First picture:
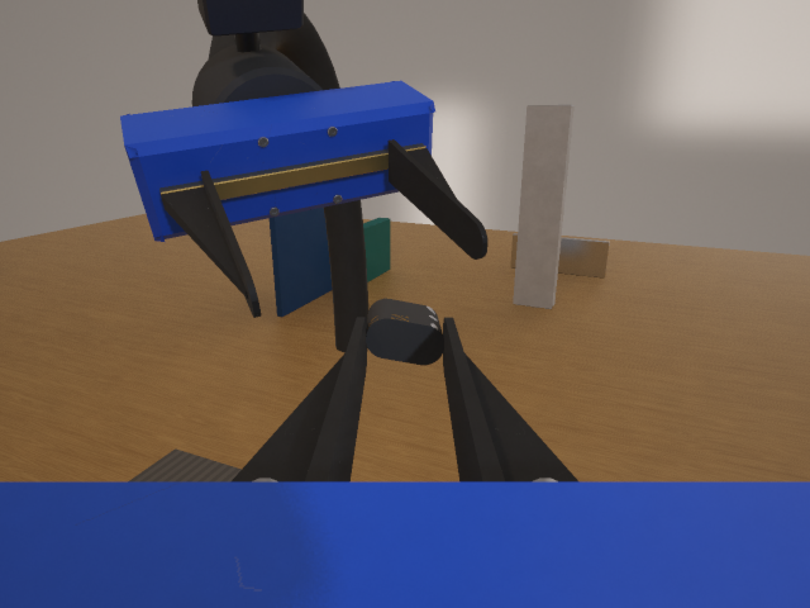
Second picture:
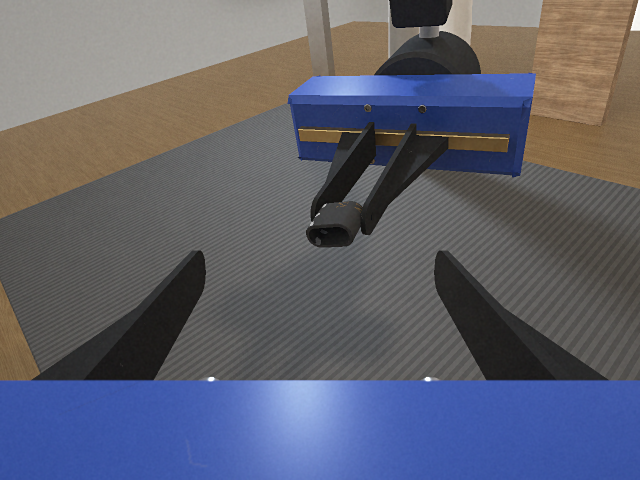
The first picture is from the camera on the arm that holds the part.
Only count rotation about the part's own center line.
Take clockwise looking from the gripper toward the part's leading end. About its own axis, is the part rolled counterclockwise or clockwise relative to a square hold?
clockwise
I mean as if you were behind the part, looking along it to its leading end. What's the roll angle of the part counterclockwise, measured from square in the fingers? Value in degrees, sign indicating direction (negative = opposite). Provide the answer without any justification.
-12
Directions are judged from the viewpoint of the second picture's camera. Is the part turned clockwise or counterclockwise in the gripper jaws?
counterclockwise
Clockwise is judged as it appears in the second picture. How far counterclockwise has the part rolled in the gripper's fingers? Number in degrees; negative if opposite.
12
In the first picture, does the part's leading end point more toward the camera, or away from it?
away
